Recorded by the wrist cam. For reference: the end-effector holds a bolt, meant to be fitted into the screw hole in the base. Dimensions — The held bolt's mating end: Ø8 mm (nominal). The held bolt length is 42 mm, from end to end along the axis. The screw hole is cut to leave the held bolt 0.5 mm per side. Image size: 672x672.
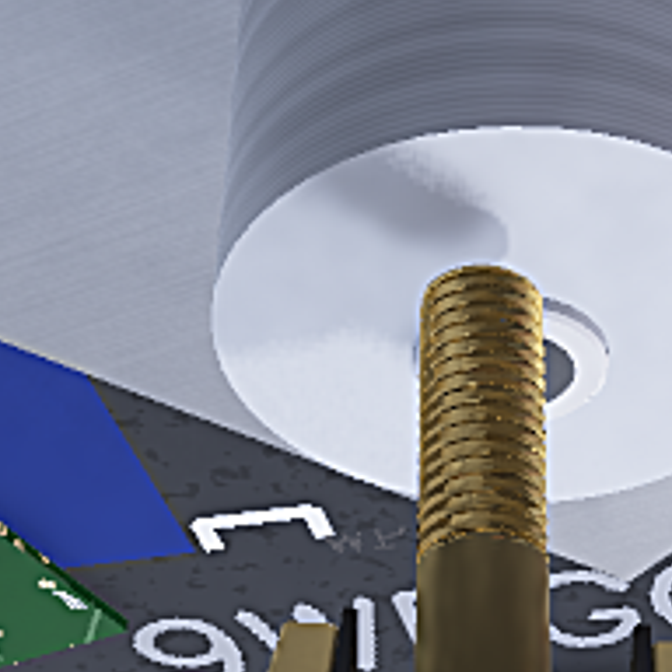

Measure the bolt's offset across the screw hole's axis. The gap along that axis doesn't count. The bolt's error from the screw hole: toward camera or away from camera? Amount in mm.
Toward camera, 13.0 mm.
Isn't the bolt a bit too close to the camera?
Yes
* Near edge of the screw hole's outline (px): (511, 332)
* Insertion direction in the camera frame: [-0.02, -0.82, 0.58]
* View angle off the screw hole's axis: 53 degrees
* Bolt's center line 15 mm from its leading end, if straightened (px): (482, 494)
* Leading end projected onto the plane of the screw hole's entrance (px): (481, 252)
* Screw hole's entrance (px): (511, 372)
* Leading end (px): (481, 300)
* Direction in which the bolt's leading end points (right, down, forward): [-0.02, -0.82, 0.58]
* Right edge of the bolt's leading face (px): (540, 300)
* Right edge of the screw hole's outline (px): (575, 371)
